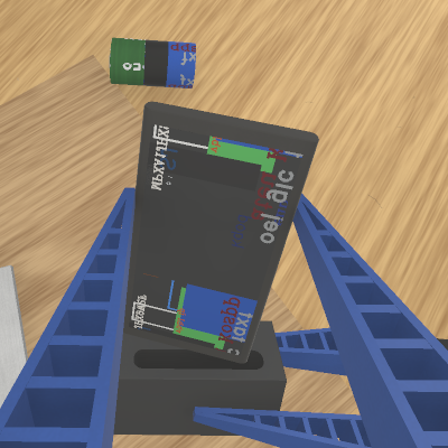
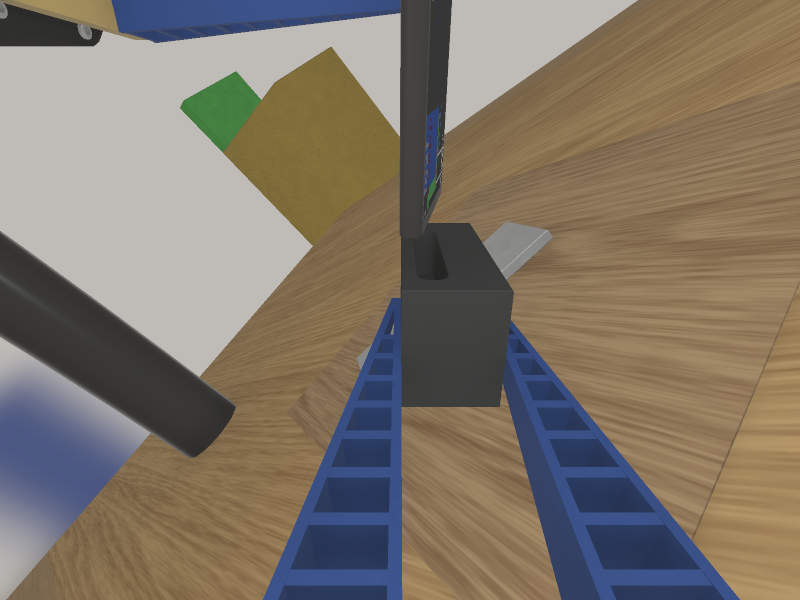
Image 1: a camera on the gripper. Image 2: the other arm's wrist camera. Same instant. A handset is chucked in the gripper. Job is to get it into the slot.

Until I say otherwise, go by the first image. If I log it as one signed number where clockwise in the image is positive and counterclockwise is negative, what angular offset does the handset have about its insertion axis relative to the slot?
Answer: 12°
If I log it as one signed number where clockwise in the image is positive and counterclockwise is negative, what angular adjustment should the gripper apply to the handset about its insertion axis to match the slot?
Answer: -12°
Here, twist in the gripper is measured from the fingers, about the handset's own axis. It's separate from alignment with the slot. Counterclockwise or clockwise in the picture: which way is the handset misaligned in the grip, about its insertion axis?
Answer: clockwise
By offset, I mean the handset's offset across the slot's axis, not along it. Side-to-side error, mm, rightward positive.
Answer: -7 mm
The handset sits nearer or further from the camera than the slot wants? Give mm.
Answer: Nearer, 3 mm.
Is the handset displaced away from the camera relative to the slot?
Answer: No
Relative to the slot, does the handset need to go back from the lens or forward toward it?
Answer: Back from the lens, 3 mm.
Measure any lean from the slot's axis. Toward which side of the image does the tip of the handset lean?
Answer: Left
